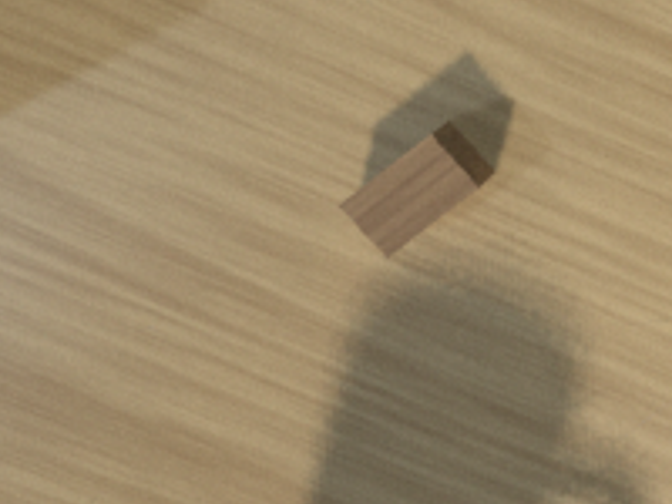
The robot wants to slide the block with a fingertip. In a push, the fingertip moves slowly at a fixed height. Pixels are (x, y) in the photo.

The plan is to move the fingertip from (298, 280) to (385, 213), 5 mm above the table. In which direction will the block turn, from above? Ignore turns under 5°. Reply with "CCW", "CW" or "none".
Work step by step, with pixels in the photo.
In the photo, it goes mostly right.
The center of mass is at (418, 188).
The push's line passes through the center of mass.
Pushing right, through the center of mass, slides it with almost no turn.
Answer: none
